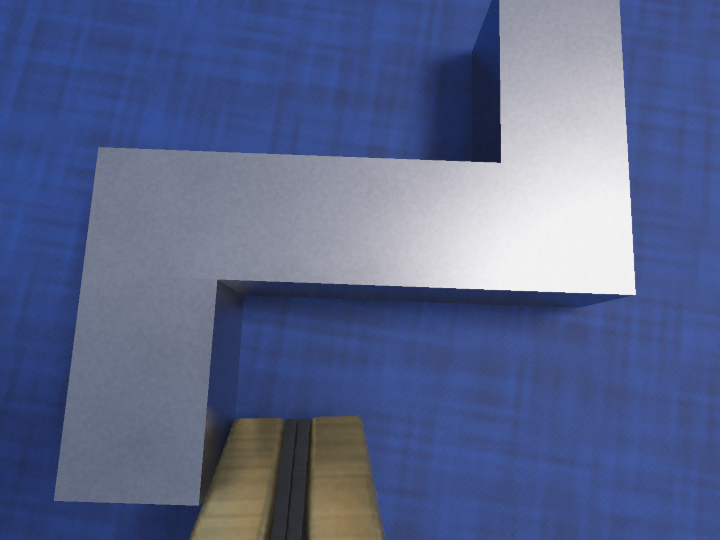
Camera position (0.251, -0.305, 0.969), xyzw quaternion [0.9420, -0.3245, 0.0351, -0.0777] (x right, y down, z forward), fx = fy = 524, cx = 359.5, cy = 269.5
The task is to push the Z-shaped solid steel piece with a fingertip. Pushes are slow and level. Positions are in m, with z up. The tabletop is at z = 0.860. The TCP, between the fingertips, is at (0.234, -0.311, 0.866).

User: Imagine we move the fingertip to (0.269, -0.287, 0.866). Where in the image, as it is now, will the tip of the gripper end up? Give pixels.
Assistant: (368, 234)

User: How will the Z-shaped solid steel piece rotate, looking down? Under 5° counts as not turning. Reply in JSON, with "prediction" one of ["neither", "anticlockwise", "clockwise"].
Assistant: {"prediction": "neither"}
